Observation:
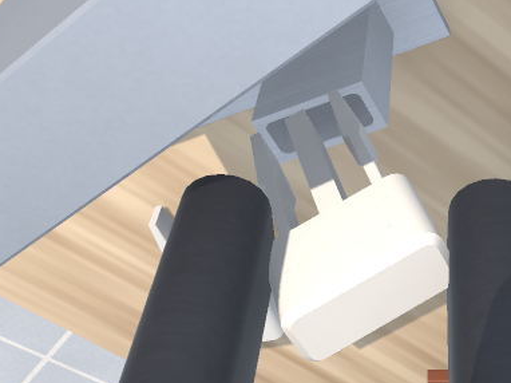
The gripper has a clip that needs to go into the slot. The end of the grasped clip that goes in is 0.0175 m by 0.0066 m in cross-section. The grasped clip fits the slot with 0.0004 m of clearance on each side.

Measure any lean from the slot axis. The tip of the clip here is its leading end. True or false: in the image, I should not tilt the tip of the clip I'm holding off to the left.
True

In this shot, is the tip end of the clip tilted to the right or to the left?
It's tilted to the left.

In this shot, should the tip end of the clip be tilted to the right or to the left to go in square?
It should be tilted to the right.

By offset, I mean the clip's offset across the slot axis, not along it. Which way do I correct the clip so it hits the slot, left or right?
right

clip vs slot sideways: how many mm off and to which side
2.7 mm, left

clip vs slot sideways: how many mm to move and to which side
2.7 mm, right

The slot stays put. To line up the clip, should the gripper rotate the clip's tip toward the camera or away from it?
Rotate the tip 12.1° toward the camera.

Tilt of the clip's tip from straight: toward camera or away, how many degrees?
Away, 12.1°

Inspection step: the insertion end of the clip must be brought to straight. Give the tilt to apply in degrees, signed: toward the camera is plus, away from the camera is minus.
12.1°

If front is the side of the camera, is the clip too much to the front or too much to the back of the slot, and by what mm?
Too much to the front, 6.6 mm.

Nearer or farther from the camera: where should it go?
farther

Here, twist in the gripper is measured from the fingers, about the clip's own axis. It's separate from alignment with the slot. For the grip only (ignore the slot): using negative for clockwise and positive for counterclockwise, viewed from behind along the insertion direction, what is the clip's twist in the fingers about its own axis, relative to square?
24.7°

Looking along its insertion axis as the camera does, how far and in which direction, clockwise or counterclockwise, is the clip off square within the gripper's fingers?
It's 24.7° counterclockwise off square in the fingers.
